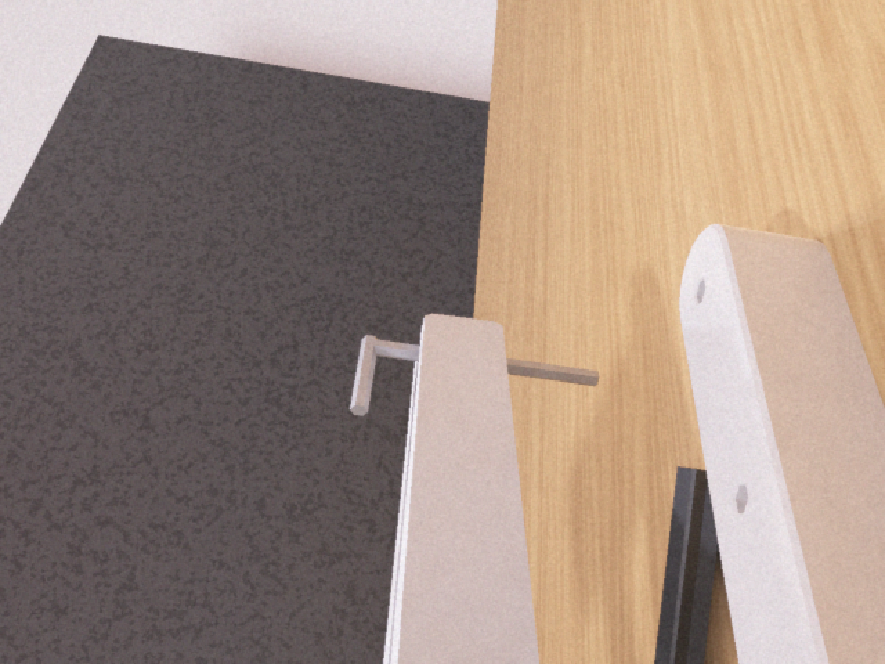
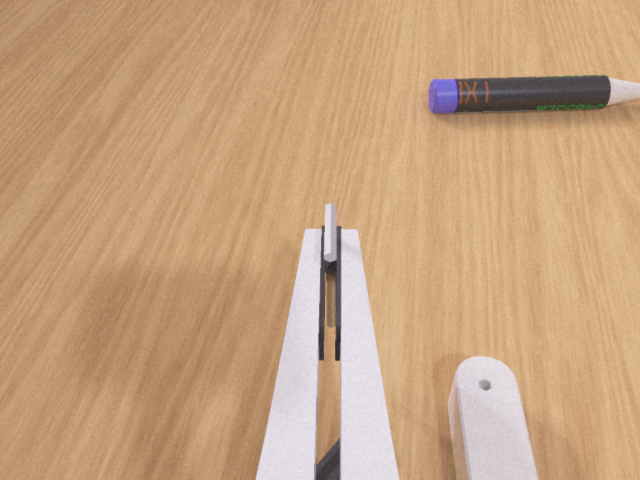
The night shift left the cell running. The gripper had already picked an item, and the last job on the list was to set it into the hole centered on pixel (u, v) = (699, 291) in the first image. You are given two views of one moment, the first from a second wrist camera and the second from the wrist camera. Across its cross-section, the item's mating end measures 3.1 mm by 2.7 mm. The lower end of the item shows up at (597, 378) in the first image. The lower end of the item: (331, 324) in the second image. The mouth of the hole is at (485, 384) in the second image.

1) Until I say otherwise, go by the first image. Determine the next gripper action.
Move the item 16 mm toward the top of the picture and 41 mm toward the viewer. Then guide it straight in.
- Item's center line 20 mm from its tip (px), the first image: (490, 363)
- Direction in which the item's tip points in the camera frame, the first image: [0.99, 0.14, 0.06]
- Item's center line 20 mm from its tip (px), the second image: (331, 276)
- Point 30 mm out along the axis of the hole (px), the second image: (509, 312)
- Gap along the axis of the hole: 2 mm
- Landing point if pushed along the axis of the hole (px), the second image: (331, 327)
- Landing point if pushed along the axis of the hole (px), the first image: (605, 380)
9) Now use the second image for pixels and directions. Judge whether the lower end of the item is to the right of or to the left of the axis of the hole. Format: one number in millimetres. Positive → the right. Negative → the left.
-43
